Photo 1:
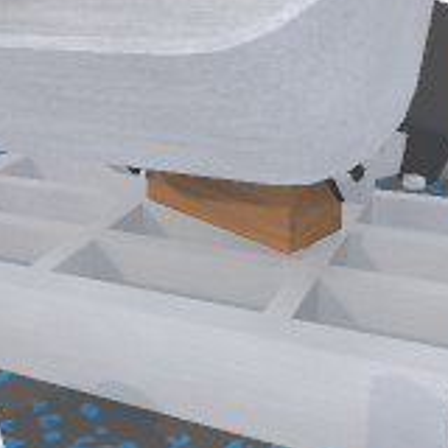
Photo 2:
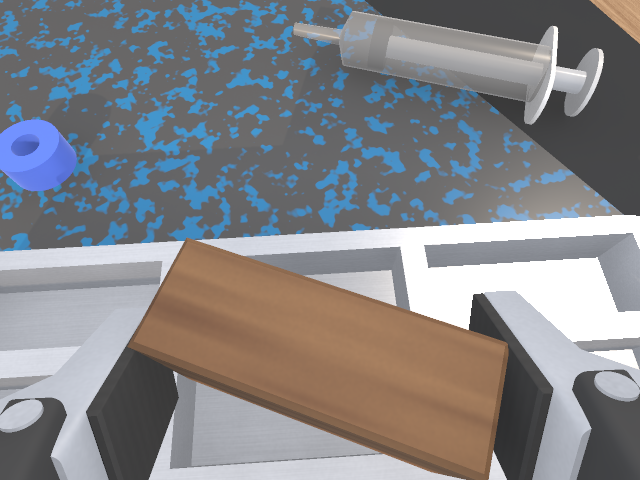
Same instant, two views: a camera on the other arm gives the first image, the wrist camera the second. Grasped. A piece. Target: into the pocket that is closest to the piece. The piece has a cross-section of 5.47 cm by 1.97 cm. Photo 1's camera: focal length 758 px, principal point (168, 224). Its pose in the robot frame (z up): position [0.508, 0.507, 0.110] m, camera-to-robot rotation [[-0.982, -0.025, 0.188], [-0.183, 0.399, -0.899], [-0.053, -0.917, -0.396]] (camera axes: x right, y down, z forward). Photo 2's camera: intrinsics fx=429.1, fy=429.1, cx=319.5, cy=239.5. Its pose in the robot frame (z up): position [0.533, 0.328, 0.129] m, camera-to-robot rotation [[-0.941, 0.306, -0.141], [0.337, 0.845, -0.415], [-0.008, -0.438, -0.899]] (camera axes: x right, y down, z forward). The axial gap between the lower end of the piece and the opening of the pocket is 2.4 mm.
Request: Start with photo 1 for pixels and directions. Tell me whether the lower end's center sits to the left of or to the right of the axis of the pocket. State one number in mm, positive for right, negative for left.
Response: 7
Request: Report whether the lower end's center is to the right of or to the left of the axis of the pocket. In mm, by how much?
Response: right, 7 mm
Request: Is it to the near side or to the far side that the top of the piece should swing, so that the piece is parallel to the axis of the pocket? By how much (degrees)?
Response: 0°
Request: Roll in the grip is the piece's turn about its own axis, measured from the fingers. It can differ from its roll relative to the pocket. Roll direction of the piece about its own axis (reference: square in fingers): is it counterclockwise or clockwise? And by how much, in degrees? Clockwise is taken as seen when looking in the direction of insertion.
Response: clockwise, 22°
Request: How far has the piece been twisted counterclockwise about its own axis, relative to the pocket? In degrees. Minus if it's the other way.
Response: -23
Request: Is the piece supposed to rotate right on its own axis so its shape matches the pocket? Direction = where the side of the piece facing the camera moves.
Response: yes
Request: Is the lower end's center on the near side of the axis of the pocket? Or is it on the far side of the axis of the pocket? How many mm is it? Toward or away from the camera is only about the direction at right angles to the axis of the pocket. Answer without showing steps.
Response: far side, 3 mm
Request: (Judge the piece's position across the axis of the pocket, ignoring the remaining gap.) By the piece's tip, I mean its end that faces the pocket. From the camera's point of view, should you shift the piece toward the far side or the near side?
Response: The near side
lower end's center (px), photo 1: (237, 215)
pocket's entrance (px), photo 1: (213, 228)
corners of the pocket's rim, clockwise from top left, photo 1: (106, 229), (142, 202), (325, 227), (301, 260)
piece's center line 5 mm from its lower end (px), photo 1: (237, 198)
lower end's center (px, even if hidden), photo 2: (320, 378)
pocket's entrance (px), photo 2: (299, 407)
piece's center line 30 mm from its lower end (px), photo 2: (318, 351)
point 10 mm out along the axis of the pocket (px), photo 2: (297, 402)
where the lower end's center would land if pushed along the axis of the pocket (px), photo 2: (320, 380)
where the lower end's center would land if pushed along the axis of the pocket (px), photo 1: (238, 223)
